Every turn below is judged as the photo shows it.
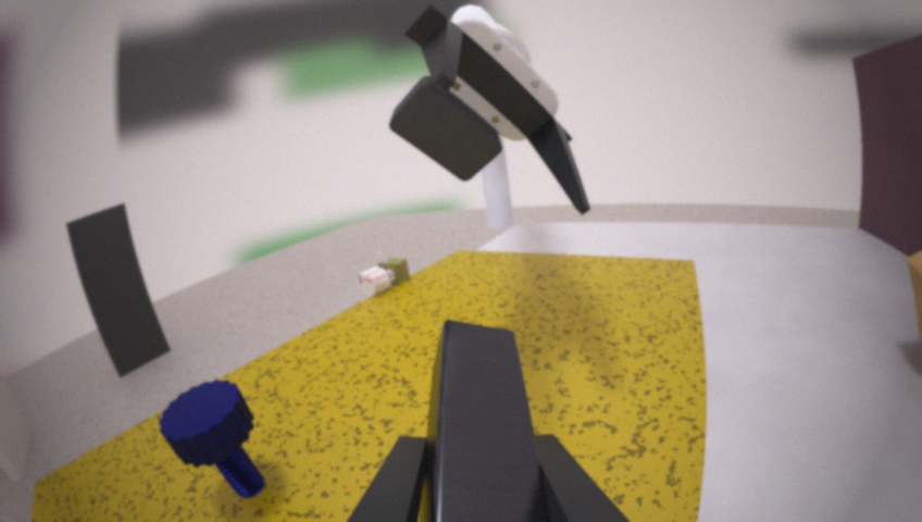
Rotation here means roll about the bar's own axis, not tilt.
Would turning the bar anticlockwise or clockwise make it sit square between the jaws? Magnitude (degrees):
anticlockwise, 12.8 degrees
